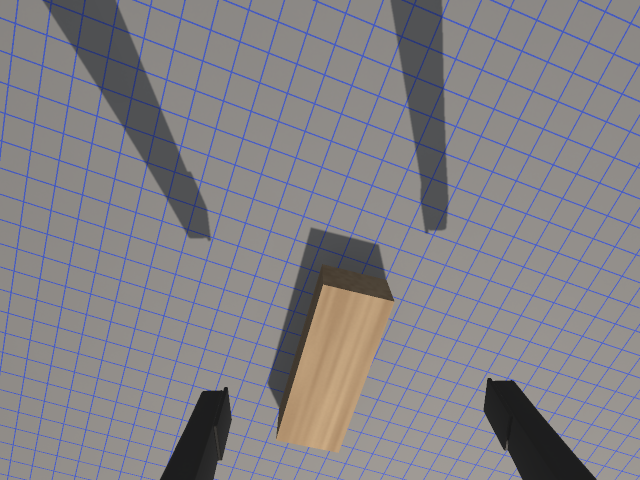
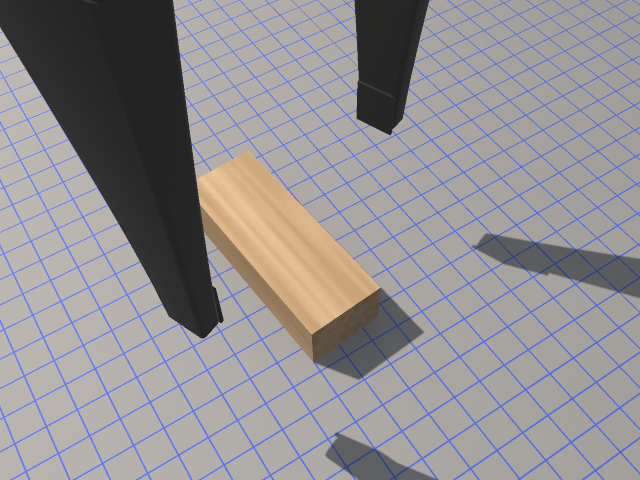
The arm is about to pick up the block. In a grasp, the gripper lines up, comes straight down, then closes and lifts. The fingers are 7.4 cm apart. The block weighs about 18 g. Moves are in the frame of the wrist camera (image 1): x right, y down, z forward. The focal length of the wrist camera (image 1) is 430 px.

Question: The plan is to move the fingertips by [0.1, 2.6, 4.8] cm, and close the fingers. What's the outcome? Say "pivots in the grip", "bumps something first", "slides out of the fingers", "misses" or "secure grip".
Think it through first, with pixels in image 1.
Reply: Open fingertips: [257, 422] and [441, 416]
Their height above the table: 1.1 cm
Way in: clear.
The fingers overlap it by 0.7 cm from their tips.
Width at the pads: 2.5 cm
Once gripped, the pads press on it head-on.
Weight: about 18 g
Center of mass: [330, 360], 2.8 cm horizontally from the middle of where it's gripped
The pads can hold that.
Answer: secure grip
